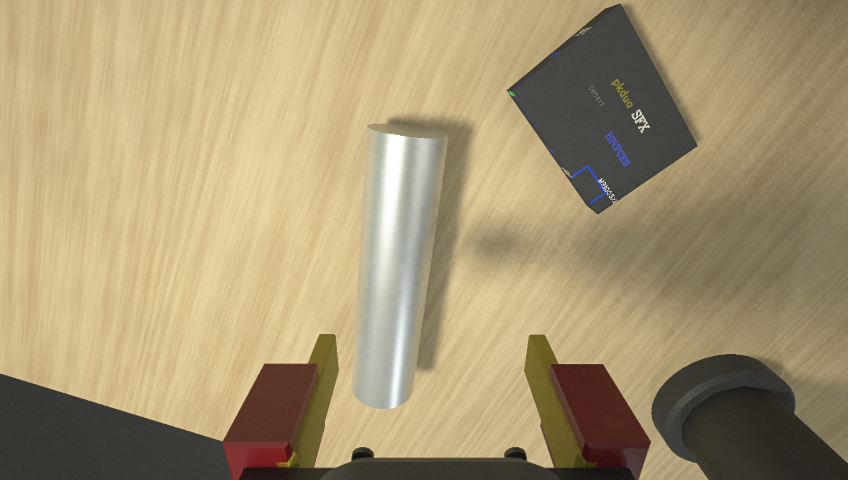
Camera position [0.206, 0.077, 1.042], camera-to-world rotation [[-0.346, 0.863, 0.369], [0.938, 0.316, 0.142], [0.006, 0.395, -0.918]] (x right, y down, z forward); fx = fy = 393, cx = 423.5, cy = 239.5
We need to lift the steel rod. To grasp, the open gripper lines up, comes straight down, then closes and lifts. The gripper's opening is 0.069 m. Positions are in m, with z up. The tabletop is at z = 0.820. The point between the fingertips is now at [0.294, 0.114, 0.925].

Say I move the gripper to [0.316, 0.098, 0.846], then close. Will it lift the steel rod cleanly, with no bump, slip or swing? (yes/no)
no
